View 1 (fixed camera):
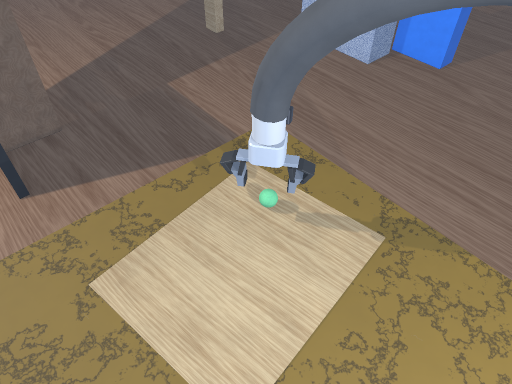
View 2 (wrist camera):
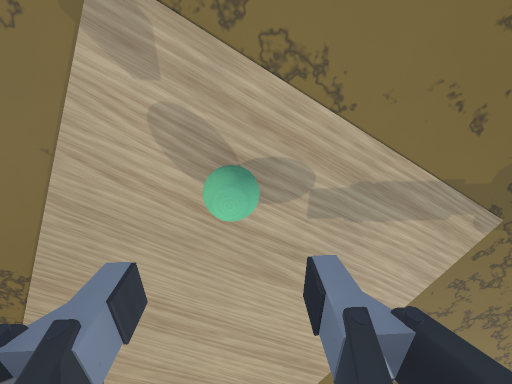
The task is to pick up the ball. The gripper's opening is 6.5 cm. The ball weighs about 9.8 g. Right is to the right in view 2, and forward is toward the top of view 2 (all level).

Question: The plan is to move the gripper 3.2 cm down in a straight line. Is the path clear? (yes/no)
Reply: yes
